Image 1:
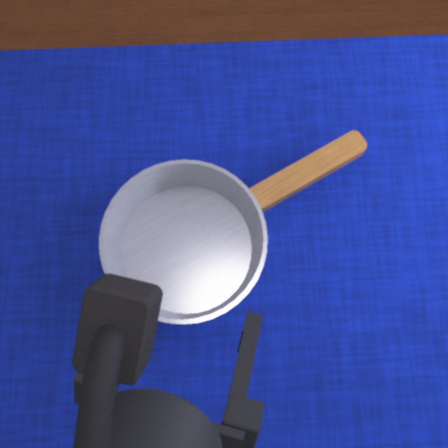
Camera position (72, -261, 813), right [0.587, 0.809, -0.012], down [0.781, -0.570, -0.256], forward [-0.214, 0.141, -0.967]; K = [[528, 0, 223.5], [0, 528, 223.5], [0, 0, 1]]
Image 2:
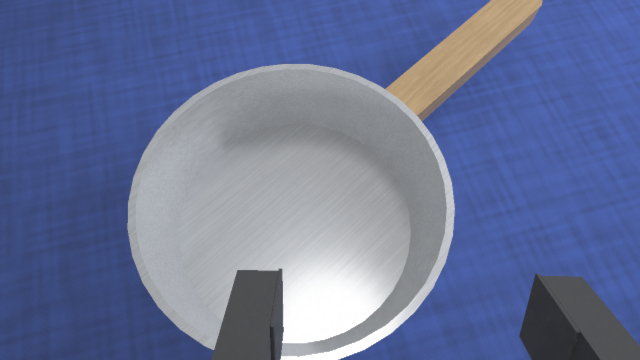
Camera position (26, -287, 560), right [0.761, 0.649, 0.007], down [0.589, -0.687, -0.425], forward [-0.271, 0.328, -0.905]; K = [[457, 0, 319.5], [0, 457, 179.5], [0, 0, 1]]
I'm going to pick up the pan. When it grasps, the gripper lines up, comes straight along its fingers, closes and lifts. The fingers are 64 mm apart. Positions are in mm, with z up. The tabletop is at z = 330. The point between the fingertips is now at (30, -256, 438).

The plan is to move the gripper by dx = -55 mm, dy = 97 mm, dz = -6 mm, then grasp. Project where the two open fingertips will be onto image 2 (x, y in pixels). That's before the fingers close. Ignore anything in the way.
(349, 8) and (519, 11)

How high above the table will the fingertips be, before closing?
102 mm

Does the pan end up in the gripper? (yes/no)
no
